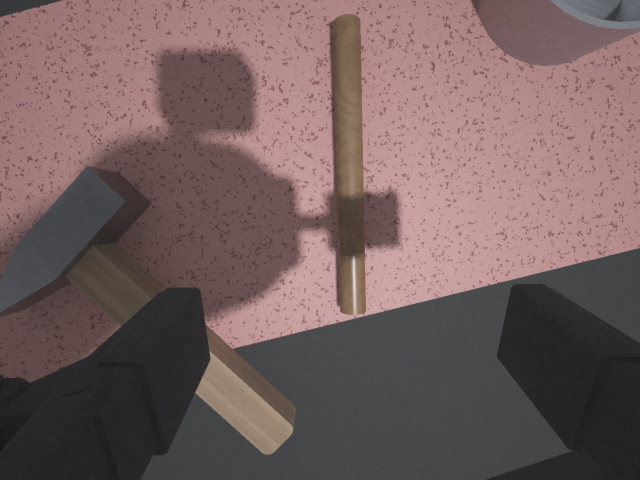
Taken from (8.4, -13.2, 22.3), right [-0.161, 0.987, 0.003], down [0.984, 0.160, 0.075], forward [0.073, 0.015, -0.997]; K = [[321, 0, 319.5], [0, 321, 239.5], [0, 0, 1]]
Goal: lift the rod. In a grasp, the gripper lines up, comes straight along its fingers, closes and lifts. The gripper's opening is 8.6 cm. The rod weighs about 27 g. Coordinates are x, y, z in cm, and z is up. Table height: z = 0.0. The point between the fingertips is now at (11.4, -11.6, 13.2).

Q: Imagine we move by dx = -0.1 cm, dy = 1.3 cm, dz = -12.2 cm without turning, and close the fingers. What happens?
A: It's held firmly, and lifts cleanly.

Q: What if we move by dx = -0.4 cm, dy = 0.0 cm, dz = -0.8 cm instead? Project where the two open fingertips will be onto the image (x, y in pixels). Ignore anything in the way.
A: (217, 304) and (490, 301)

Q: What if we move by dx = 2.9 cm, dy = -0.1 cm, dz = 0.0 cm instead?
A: (191, 419) and (480, 416)

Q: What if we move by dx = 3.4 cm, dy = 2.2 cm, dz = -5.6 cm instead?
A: (285, 361) and (467, 359)

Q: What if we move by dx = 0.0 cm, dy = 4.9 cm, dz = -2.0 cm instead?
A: (363, 327) and (604, 325)

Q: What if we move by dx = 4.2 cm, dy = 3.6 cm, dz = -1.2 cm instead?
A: (307, 449) and (561, 446)

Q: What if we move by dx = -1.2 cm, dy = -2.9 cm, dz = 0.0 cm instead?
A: (111, 269) and (412, 266)

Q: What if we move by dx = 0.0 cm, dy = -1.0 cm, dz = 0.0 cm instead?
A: (173, 320) and (470, 317)
